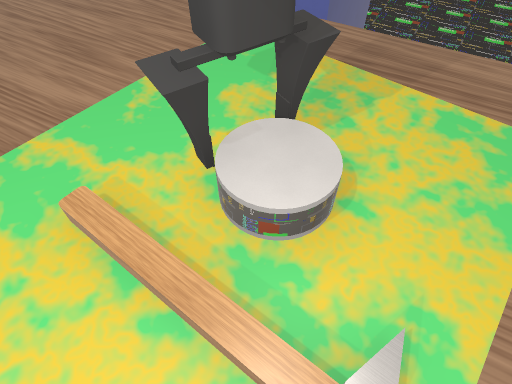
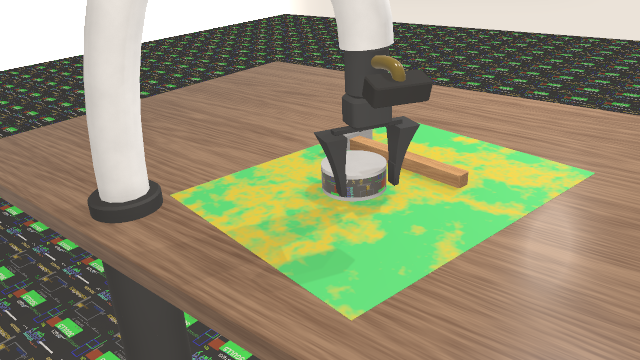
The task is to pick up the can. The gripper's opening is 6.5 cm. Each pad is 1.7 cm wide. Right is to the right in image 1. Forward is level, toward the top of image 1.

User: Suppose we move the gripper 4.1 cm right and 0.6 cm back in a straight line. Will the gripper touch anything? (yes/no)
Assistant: yes
